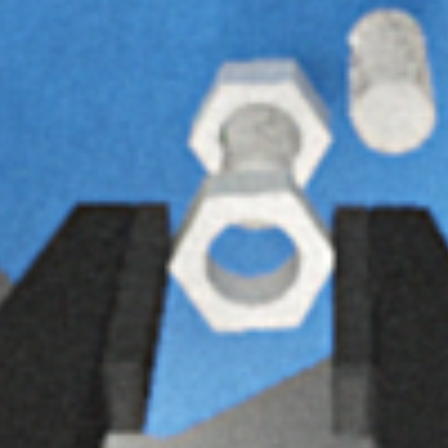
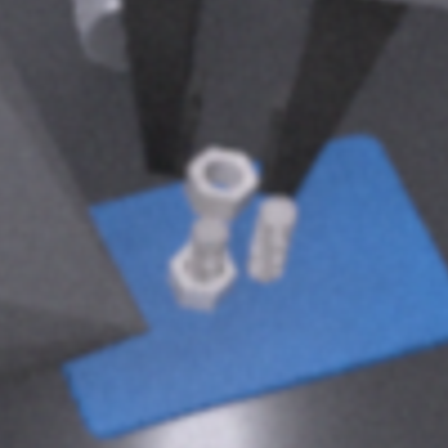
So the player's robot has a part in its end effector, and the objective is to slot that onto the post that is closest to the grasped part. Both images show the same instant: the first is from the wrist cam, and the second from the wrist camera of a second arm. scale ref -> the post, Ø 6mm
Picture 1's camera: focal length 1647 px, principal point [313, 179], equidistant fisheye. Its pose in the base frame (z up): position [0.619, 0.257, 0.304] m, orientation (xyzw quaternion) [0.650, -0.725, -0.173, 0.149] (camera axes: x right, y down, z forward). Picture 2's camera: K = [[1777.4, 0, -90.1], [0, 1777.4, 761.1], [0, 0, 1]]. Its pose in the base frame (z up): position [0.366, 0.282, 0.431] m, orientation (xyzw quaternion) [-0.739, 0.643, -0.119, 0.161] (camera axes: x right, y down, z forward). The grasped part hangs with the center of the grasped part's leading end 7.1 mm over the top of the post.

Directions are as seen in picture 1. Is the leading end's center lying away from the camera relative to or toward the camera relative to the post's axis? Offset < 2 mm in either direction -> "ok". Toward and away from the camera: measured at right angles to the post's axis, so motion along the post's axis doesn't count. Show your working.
Picture 1: leading end at [251, 233], post at [255, 195]
Picture 2: leading end at [216, 198], post at [210, 230]
Let g be the gap along the axis, d the offset away from picture 1's camera, and s the offset to the right in picture 1
s ≈ 0.0 mm
In picture 1 it looks 2.7 mm out along the axis: 0.45 g + 0.89 d = 2.7
In picture 2 it looks 5.0 mm out along the axis: 0.65 g - 0.76 d - 0.11 s = 5.0
Solving: g = 7.1 mm, d = -0.5 mm
Answer: ok
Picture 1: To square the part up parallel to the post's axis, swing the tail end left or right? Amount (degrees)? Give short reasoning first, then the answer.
Leading end at [251, 233]
10 mm back along its center line: [254, 294]
If it were straight, that would be at [244, 306]
The difference has a component of 8.7 px right
At about 15.54 px/mm, that's 8.7 / 15.54 = 0.6 mm
Its tail end leans asin(0.6 / 10) = 3° that way, so its leading end points left
Answer: 3° left
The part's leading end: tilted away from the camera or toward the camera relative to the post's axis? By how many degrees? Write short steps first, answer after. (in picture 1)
Leading end at [251, 233]
10 mm back along its center line: [254, 294]
If it were straight, that would be at [244, 306]
The difference has a component of 12.9 px toward the camera
At about 13.35 px/mm, that's 12.9 / 13.35 = 1.0 mm
Its tail end leans asin(1.0 / 10) = 6° that way, so its leading end points away from the camera
Answer: 6° away
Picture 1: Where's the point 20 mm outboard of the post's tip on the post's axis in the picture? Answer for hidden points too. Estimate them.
[242, 338]
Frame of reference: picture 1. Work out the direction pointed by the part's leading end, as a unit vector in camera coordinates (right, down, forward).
[-0.06, -0.36, 0.93]
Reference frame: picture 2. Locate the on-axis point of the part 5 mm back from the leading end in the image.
[223, 174]
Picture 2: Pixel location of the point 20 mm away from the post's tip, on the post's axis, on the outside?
[226, 143]
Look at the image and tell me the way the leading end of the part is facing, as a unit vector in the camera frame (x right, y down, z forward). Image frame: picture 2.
[-0.06, 0.46, 0.89]
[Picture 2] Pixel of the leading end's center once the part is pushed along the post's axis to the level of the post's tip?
[211, 227]
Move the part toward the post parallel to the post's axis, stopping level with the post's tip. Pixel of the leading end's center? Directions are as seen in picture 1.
[255, 188]
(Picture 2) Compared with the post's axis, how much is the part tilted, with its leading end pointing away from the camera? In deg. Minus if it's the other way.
-5
